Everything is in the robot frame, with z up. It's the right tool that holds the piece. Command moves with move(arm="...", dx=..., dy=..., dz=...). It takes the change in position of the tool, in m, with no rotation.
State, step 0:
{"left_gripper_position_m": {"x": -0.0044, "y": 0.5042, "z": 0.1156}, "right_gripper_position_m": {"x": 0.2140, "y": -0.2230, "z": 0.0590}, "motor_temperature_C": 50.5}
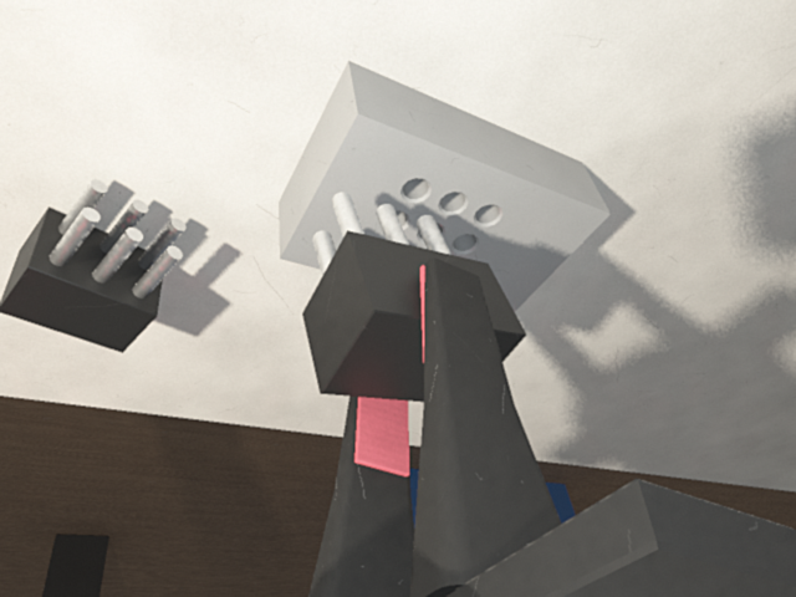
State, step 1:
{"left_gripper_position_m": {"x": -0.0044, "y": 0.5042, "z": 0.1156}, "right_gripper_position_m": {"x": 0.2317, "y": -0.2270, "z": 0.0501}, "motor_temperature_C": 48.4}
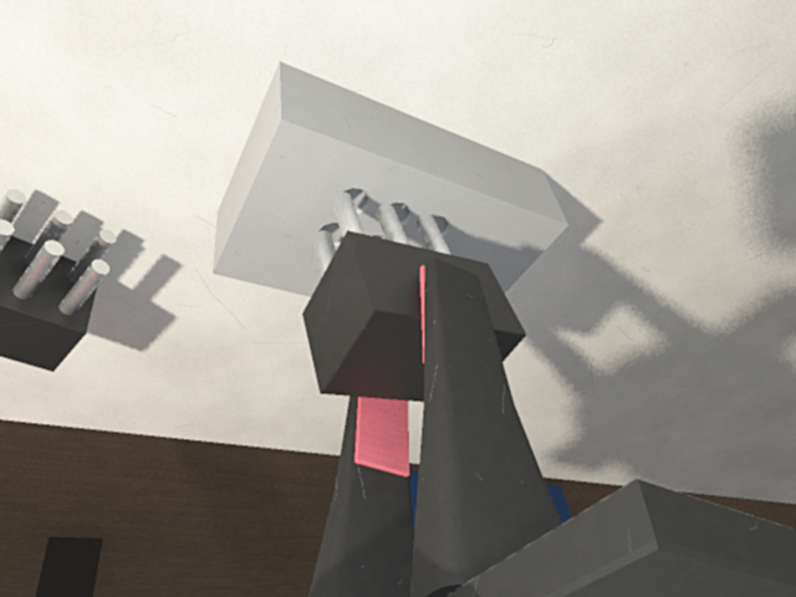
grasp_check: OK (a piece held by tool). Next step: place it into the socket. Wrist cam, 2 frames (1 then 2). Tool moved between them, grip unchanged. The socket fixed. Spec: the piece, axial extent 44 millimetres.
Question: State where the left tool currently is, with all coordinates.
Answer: {"x": -0.0044, "y": 0.5042, "z": 0.1156}
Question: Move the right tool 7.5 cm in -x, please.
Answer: move(arm="right", dx=-0.0750, dy=0.0000, dz=0.0000)
